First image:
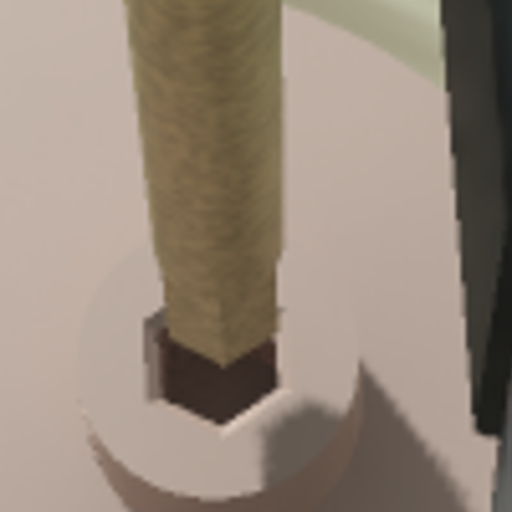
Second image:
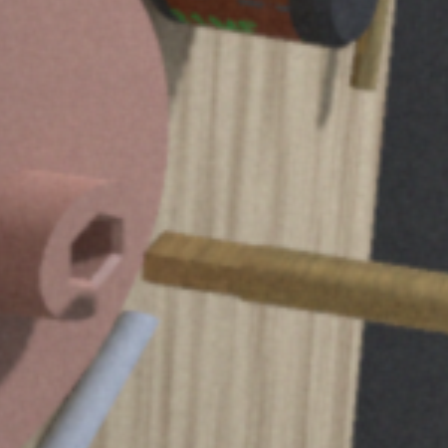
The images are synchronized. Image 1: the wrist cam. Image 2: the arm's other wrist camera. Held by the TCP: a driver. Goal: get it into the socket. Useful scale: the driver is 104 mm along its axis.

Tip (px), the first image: (222, 307)
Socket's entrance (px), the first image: (216, 355)
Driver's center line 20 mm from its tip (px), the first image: (213, 156)
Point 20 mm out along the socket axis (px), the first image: (193, 208)
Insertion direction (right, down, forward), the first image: [0.04, 0.58, 0.81]
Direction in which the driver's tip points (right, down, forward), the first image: [0.01, 0.57, 0.82]
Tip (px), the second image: (157, 257)
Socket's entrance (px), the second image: (97, 250)
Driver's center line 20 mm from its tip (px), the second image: (348, 287)
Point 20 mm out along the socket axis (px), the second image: (294, 275)
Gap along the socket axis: 5 mm
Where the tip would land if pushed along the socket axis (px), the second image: (103, 250)
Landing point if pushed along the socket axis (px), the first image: (228, 344)
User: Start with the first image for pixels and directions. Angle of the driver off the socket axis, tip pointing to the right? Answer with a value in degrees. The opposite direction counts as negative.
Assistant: -2
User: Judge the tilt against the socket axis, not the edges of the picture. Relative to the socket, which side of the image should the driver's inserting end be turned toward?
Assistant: Right
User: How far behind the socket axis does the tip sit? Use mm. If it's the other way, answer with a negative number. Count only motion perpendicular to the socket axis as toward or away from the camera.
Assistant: 0
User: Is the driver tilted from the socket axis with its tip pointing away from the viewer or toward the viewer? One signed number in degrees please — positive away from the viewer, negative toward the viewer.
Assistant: +1
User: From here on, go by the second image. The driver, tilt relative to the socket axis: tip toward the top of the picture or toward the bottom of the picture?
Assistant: Up
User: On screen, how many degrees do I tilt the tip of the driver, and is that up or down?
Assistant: 2°, down
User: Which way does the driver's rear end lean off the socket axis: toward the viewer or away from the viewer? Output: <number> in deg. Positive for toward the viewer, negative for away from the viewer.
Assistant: -1
